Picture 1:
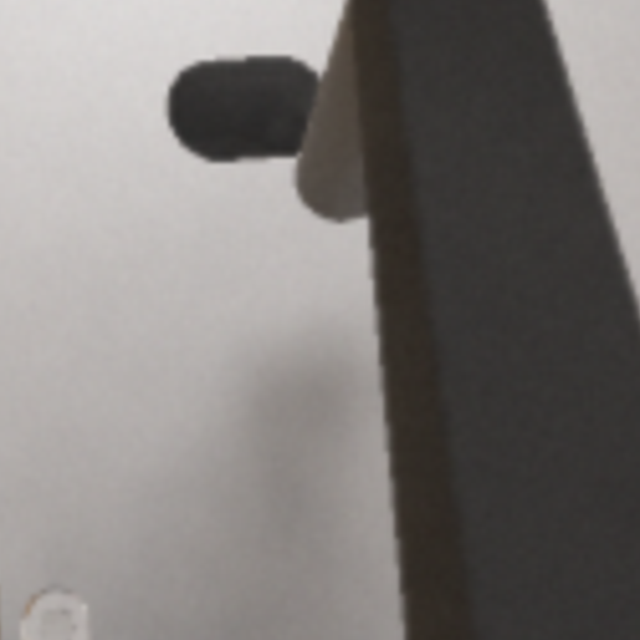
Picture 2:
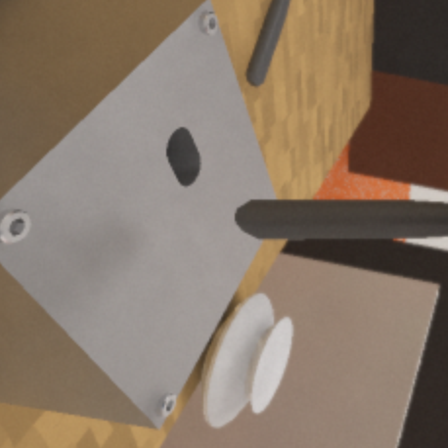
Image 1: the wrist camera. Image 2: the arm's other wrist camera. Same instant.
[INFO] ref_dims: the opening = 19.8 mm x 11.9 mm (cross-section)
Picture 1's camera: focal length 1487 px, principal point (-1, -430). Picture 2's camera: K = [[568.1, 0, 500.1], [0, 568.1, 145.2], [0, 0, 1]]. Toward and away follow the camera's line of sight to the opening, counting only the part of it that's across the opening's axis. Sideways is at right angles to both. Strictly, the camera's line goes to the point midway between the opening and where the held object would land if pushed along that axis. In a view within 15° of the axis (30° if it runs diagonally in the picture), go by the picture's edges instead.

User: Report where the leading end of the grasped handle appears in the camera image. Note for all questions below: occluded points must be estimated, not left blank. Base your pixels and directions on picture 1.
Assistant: (363, 187)
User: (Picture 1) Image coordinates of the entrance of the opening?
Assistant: (249, 107)
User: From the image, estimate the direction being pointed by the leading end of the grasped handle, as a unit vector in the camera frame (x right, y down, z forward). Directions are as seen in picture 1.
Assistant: [0.00, 0.73, 0.68]
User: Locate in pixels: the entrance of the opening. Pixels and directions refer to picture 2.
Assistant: (184, 157)
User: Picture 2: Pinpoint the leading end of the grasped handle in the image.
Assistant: (240, 219)
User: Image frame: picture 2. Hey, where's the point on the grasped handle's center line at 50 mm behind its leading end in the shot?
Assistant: (421, 219)
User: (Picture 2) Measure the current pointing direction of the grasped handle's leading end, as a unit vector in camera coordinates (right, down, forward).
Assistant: [-1.00, -0.01, -0.07]
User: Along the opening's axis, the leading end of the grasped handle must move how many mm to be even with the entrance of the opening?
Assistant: 23.3 mm
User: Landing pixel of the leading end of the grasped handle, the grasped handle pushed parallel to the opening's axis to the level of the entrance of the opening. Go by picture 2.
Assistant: (161, 208)
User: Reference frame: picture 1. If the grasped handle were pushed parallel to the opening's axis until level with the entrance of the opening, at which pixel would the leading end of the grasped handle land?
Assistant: (319, 241)
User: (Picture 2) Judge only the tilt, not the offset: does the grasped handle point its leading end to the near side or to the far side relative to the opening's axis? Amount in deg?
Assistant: Near side, 6°
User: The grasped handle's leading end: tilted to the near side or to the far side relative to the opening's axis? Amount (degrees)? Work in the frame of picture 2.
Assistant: Near side, 6°
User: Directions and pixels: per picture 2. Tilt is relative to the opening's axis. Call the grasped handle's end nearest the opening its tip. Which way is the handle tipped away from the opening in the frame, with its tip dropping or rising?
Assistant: dropping
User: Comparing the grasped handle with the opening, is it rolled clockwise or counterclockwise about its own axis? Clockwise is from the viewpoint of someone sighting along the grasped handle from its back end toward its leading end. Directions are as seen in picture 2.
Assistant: Counterclockwise
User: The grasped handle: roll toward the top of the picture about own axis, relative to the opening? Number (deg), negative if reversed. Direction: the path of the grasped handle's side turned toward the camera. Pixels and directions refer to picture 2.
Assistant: -15
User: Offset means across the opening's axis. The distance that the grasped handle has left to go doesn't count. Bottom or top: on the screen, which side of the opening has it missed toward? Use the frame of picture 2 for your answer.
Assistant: bottom
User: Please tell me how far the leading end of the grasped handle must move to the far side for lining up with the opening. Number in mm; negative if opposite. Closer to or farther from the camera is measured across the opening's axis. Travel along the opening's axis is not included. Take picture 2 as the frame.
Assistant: 5.4
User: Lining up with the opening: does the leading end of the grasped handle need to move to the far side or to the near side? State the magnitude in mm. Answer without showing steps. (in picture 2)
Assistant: Far side, 5.4 mm
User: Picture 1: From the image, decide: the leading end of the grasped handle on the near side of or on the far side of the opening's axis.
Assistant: Near side
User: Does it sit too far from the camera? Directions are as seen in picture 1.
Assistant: No.
